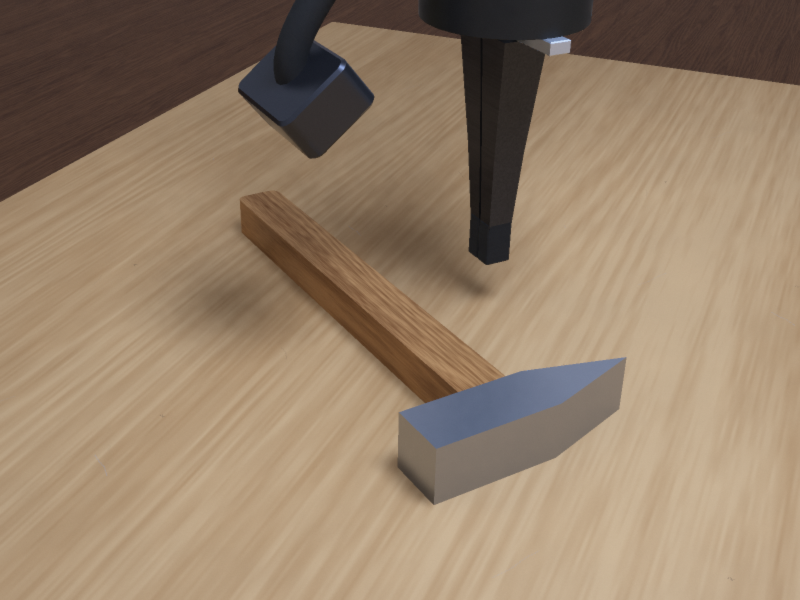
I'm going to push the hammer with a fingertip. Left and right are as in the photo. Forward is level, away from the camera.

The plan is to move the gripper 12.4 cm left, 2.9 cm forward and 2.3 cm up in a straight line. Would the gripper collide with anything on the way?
No.
